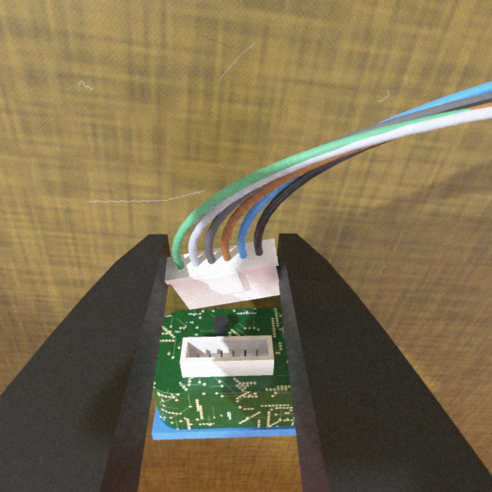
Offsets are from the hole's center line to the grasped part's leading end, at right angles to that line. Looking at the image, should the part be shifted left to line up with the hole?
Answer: Yes

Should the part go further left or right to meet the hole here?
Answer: left

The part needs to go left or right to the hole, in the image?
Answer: Left

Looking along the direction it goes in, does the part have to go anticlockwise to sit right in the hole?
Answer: No

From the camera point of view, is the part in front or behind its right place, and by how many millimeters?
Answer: In front, 1.3 mm

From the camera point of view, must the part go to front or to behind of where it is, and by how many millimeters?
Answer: To behind, 1.3 mm

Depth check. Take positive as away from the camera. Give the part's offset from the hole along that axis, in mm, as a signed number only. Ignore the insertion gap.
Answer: -1.3

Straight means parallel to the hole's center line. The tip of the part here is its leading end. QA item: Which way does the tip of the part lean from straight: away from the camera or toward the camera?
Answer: The tip leans 19° away from the camera.

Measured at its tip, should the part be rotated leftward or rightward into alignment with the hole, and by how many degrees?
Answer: Leftward, 12°

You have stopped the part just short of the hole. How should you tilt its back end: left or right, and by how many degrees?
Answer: Right, 12°

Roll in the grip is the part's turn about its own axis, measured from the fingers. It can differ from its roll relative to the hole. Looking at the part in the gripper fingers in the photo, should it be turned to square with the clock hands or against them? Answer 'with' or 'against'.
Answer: with
